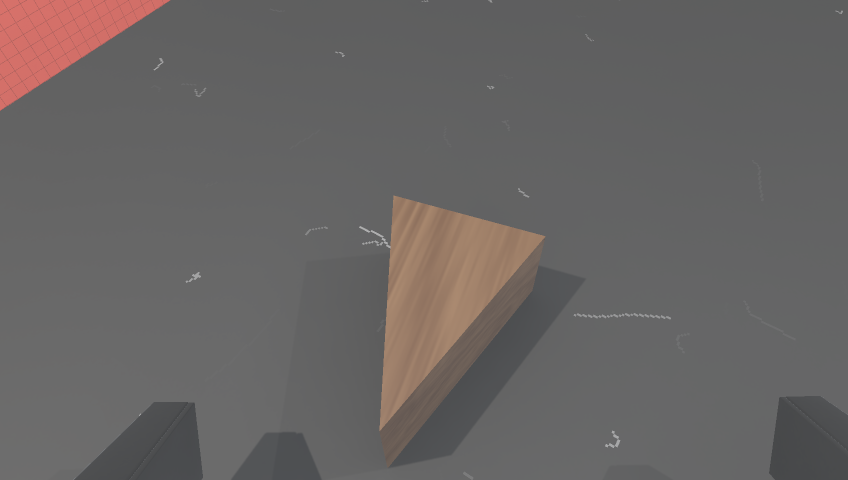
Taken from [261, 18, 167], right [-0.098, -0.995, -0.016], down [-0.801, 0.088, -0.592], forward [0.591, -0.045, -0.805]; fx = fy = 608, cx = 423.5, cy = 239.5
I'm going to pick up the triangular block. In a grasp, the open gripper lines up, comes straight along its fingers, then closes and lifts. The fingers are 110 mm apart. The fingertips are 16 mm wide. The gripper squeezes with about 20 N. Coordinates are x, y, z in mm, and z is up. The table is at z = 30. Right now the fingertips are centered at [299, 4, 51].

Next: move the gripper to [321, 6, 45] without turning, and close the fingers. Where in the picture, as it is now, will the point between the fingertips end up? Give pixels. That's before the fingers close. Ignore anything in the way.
[460, 346]

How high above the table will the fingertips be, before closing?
15 mm

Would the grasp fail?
No
